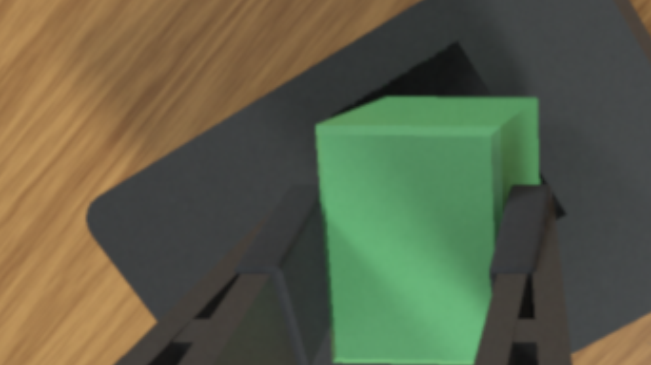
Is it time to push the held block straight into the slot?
No. Swing the held block's tail end 3° down in the image, pivoting on its leading end. Twist it 30° counterclockwise, as seen from its tail end. Shift the held block 3.2 mm left and 4.1 mm up in the image. Then push it straight in.
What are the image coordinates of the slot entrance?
(449, 165)
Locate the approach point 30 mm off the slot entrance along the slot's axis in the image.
(389, 229)
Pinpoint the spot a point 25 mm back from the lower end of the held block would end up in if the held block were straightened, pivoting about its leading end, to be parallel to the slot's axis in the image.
(422, 253)
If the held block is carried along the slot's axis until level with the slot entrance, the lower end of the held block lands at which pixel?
(471, 191)
